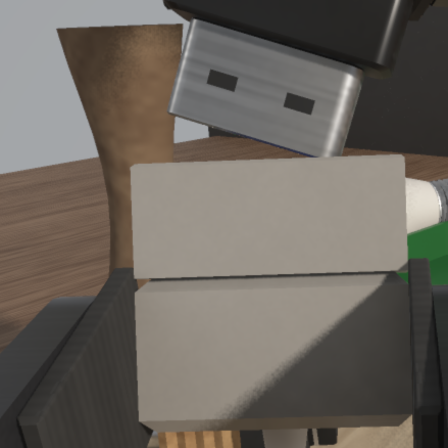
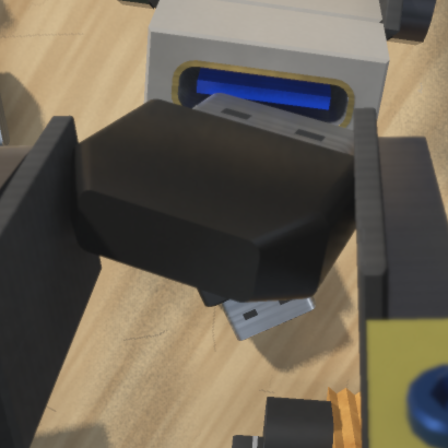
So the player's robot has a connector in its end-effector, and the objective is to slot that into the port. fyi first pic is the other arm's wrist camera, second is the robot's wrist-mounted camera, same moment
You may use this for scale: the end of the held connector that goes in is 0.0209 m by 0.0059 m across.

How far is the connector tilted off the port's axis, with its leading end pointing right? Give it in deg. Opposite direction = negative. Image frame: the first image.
-17

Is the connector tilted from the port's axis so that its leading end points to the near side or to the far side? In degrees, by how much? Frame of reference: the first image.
9 degrees to the far side

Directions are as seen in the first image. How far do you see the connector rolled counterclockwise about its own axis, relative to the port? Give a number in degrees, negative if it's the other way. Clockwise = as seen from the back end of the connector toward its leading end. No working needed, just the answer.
-1

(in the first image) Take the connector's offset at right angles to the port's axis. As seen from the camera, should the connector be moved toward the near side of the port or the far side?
near

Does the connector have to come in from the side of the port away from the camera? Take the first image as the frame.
Yes

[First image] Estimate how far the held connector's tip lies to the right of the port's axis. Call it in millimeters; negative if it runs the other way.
-2.6

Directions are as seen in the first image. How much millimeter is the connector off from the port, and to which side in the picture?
2.6 mm to the left

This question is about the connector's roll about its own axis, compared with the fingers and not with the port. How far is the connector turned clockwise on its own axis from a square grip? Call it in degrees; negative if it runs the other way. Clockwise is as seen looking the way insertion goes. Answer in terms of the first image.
13
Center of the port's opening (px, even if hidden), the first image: (276, 168)
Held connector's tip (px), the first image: (253, 139)
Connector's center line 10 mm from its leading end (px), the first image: (276, 56)
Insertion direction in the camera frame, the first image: [0.03, 1.00, 0.01]
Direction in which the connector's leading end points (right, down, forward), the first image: [-0.29, 0.95, 0.13]
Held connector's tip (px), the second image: (284, 133)
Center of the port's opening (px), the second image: (263, 97)
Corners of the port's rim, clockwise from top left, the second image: (180, 64), (351, 86), (343, 130), (176, 108)
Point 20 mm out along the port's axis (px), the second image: (254, 181)
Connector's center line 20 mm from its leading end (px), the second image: (219, 194)
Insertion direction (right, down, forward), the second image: [-0.02, -0.49, 0.87]
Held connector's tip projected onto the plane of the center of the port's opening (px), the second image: (284, 118)
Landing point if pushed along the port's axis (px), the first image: (254, 171)

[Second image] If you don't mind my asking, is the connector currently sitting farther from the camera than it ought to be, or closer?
farther

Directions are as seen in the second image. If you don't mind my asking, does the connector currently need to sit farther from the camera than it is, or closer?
closer

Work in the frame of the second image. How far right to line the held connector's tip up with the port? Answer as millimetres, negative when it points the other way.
-2.9

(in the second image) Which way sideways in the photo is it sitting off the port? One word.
right
